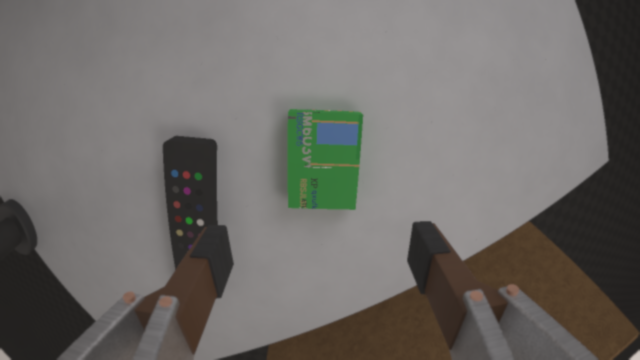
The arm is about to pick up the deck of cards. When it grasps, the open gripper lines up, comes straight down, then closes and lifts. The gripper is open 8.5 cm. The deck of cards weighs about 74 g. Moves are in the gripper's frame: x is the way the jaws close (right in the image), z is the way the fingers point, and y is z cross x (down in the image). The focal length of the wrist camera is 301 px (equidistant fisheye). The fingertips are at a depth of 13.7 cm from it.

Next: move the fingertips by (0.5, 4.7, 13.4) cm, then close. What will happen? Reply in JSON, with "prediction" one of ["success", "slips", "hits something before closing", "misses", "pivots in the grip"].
{"prediction": "success"}
